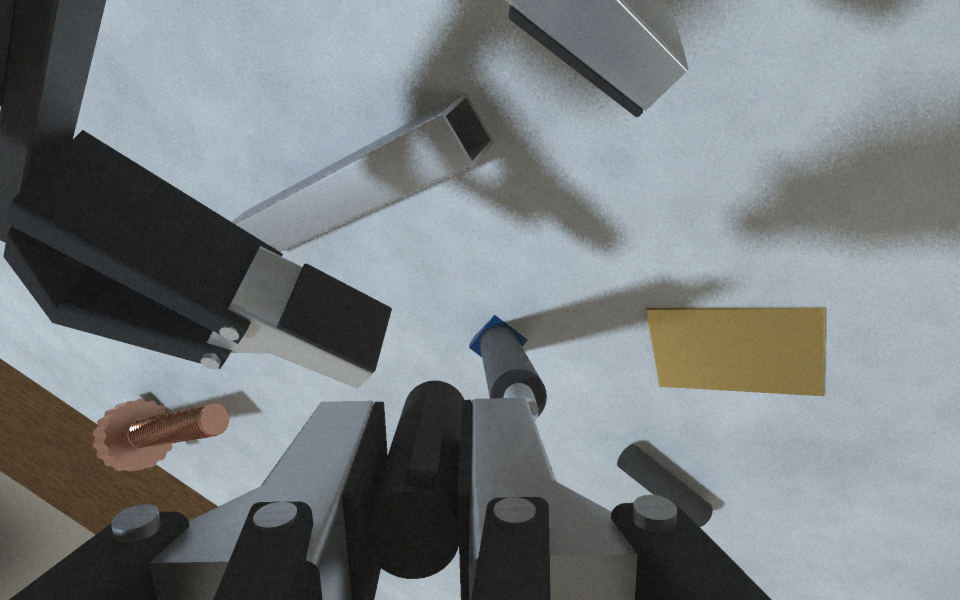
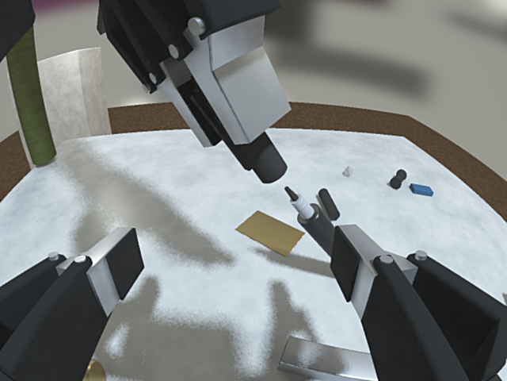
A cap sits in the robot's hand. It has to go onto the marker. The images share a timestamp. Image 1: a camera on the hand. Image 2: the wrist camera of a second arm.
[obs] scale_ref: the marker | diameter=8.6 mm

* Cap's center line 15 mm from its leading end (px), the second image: (254, 145)
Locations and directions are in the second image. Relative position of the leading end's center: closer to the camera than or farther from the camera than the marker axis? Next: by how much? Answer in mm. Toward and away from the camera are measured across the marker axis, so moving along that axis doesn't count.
Closer, 24 mm
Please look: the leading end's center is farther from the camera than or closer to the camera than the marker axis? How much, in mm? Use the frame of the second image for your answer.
Closer, 24 mm
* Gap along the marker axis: 26 mm
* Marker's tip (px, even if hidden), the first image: (528, 422)
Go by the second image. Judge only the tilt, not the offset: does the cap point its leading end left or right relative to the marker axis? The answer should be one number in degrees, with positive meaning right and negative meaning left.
-6
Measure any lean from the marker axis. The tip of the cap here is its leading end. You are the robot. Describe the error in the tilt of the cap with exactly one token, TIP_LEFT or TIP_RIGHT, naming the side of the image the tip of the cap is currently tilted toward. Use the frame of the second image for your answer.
TIP_LEFT
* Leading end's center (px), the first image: (435, 409)
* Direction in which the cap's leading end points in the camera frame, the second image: [0.54, 0.69, 0.49]
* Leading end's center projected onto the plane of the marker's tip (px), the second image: (304, 209)
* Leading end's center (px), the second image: (274, 173)
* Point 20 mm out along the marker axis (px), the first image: (538, 449)
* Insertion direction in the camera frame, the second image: [0.61, 0.62, 0.49]
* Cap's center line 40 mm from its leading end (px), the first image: (416, 513)
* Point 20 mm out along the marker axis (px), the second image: (264, 163)
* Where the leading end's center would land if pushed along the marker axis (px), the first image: (439, 381)
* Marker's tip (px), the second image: (286, 187)
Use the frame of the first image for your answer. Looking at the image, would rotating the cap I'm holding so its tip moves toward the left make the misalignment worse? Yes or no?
No
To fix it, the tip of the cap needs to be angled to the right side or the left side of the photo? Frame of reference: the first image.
It needs to be angled to the left side.
